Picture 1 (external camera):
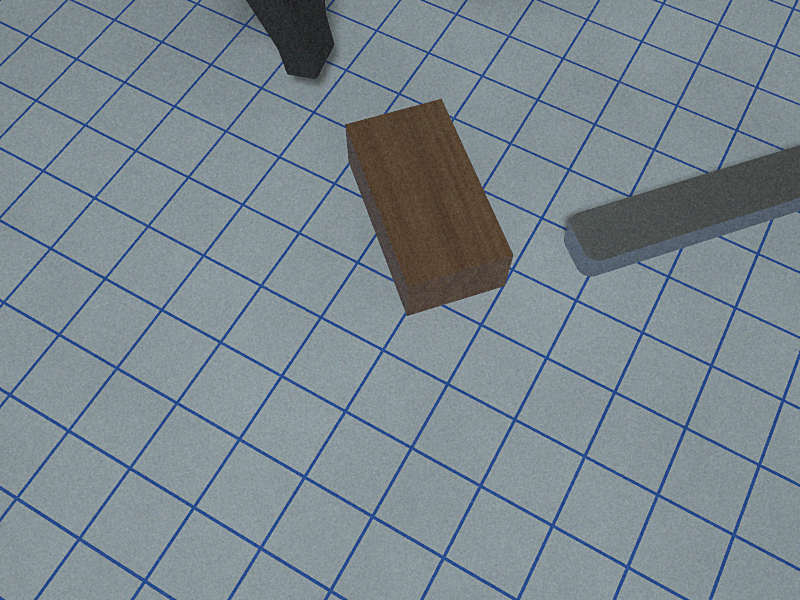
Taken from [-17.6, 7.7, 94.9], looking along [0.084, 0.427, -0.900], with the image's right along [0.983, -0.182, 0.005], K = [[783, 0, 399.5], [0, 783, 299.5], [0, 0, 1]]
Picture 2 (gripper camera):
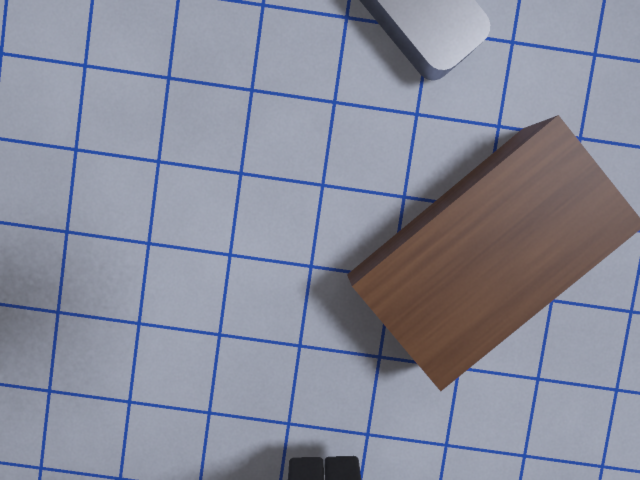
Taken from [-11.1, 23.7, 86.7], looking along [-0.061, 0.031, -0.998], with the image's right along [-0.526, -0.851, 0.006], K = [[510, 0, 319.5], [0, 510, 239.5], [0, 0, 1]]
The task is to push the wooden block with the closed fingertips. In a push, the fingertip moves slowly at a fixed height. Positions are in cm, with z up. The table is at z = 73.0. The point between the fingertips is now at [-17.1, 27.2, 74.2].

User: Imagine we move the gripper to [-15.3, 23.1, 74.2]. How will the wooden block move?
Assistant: It slides along with almost no turn.
